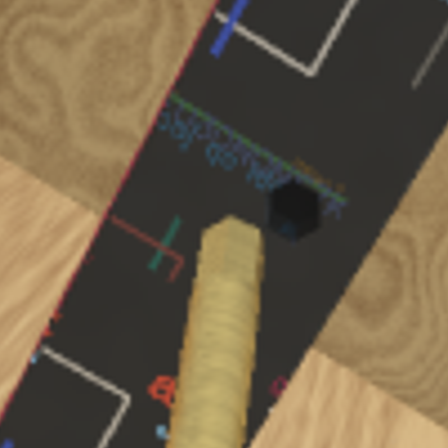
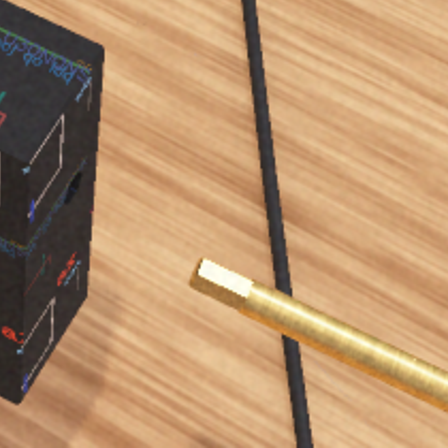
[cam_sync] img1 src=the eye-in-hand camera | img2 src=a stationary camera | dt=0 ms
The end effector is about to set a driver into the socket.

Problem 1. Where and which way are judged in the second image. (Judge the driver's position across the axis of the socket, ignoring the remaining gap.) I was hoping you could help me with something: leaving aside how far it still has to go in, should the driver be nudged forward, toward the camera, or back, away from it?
back

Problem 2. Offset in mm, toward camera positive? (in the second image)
4 mm

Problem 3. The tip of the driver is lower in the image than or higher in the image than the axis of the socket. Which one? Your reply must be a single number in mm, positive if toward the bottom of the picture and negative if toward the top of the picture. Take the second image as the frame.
4

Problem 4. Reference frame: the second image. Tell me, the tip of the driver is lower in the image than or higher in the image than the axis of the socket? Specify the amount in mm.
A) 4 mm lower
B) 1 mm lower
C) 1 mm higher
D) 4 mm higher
A

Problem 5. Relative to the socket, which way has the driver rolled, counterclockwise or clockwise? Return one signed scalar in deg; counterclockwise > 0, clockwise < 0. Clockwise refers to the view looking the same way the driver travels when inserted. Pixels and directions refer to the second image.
3

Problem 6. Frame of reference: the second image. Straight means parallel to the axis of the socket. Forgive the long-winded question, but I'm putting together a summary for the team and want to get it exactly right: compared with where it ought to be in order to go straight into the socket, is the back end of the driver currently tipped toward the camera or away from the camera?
Away

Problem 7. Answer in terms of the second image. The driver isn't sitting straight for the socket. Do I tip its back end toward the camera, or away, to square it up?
Toward
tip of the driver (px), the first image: (234, 243)
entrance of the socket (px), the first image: (292, 211)
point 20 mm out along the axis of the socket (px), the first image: (277, 261)
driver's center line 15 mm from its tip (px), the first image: (221, 332)
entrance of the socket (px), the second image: (73, 188)
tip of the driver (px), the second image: (194, 271)
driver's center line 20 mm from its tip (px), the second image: (296, 320)
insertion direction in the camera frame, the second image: [-0.86, -0.36, 0.37]
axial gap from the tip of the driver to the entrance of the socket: 28 mm
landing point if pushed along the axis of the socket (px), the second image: (60, 203)
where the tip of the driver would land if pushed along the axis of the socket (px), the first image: (261, 174)
